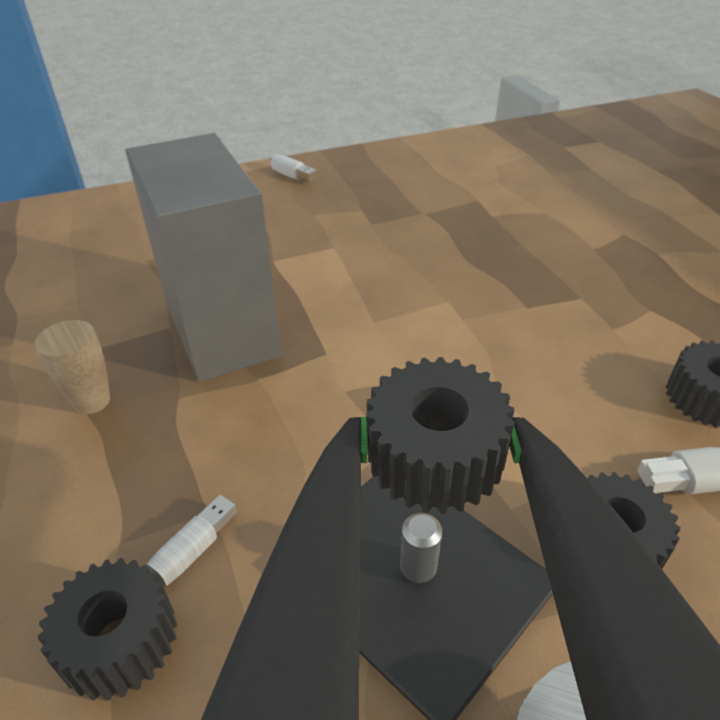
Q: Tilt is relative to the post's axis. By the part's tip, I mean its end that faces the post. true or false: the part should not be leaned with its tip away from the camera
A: true
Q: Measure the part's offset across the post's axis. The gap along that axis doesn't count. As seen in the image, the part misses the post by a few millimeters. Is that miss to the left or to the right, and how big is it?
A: To the right, 2 mm
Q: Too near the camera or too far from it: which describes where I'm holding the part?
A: Too near the camera.
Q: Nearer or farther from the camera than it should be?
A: nearer
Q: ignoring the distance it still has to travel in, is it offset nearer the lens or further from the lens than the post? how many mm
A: nearer the lens, 4 mm
